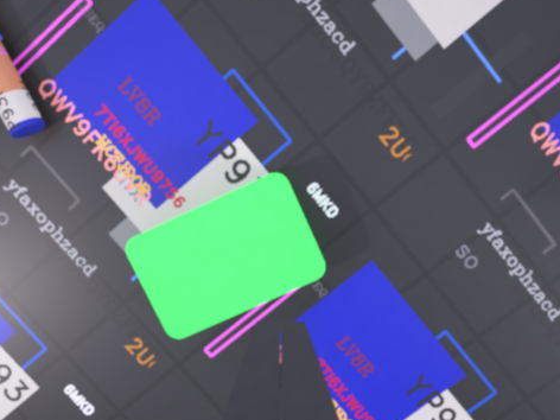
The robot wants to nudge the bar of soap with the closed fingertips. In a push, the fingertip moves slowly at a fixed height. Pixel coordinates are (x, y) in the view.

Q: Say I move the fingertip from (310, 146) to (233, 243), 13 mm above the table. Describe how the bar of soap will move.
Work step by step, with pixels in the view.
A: In the view, it goes mostly down.
The center of mass is at (228, 253).
The push's line passes through the center of mass.
Pushing down, through the center of mass, slides it with almost no turn.
Answer: It slides along with almost no turn.
